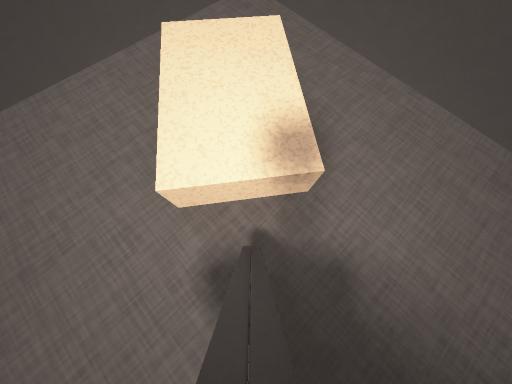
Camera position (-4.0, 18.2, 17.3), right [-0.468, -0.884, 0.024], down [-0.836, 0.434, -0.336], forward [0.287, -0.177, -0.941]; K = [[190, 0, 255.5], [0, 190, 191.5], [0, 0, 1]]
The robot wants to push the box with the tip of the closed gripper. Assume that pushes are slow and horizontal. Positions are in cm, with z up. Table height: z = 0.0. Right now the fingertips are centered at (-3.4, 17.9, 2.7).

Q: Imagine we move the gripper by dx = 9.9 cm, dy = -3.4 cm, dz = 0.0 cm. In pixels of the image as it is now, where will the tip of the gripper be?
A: (234, 132)

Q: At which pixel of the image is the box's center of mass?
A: (232, 104)

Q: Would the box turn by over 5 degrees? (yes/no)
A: no

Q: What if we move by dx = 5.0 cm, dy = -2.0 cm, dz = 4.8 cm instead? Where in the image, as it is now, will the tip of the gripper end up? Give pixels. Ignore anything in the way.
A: (243, 151)

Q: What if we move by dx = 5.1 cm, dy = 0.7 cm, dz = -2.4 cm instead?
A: (219, 203)

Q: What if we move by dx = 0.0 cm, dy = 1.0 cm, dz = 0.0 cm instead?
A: (238, 256)
